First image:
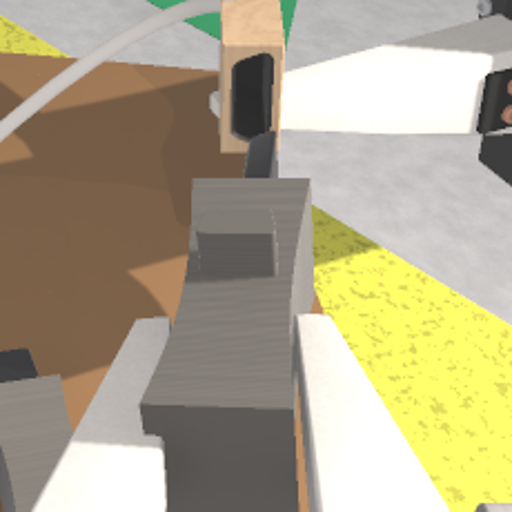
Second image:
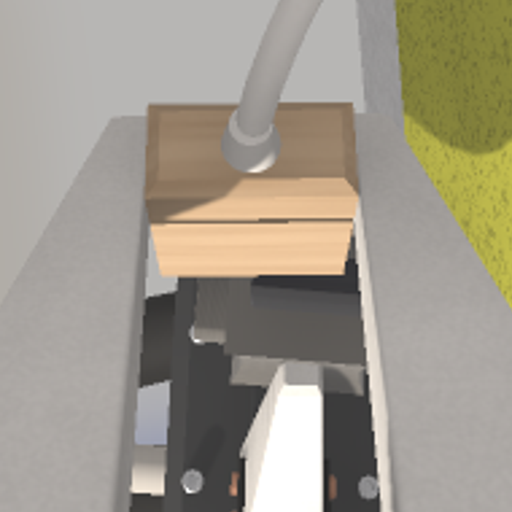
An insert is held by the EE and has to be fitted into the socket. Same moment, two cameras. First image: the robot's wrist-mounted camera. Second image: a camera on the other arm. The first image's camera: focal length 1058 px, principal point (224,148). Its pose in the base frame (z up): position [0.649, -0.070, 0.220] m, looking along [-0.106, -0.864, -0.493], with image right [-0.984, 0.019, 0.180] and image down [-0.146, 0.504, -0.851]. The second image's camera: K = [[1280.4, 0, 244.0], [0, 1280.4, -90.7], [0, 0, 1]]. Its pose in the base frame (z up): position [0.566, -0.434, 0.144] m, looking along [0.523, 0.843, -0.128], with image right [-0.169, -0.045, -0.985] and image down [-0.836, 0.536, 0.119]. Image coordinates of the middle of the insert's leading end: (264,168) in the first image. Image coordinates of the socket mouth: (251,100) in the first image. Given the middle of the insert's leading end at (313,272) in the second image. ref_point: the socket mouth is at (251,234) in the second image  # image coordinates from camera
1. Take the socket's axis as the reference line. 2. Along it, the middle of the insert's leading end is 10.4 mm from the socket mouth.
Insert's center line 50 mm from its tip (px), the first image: (240,350)
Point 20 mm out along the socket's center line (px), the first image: (254,156)
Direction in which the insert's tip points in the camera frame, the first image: [0.11, -0.55, 0.83]
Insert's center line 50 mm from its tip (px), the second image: (303,318)
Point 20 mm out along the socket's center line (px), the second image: (251,274)
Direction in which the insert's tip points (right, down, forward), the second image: [-0.01, -0.43, -0.91]
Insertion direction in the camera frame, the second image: [-0.01, -0.53, -0.85]
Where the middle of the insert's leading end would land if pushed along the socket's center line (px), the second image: (316,251)
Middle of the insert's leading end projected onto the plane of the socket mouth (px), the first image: (262,139)
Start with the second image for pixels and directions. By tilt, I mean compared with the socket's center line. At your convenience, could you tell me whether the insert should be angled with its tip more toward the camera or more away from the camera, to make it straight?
Away
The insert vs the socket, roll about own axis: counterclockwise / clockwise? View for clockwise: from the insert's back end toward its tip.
Counterclockwise
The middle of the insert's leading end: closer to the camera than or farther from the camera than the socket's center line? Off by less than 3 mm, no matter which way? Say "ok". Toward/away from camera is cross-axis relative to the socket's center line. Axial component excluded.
ok
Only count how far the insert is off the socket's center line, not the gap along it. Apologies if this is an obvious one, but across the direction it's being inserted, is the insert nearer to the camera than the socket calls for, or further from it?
nearer
